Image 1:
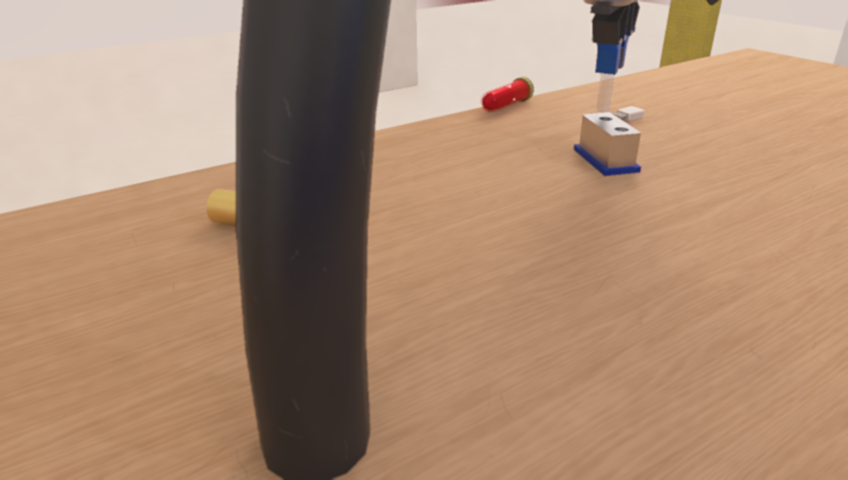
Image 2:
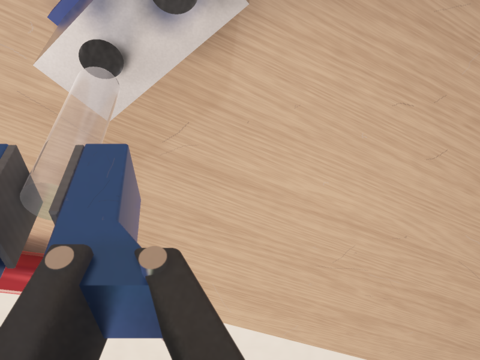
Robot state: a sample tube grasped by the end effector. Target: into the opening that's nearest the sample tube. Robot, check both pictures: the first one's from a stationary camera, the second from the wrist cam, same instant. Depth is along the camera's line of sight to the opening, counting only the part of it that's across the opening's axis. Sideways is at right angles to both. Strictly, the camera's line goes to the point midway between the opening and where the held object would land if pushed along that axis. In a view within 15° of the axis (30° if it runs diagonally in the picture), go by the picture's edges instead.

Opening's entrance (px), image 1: (605, 118)
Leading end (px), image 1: (602, 110)
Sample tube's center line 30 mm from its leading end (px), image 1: (606, 80)
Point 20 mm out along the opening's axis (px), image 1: (608, 98)
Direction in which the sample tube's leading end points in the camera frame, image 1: [0.01, 0.87, 0.49]
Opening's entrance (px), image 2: (101, 59)
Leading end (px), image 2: (99, 83)
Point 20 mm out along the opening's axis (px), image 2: (85, 97)
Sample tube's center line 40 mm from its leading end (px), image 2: (60, 177)
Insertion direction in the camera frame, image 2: [0.00, -0.70, 0.71]
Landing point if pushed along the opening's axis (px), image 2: (104, 70)
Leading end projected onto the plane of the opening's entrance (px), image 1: (601, 118)
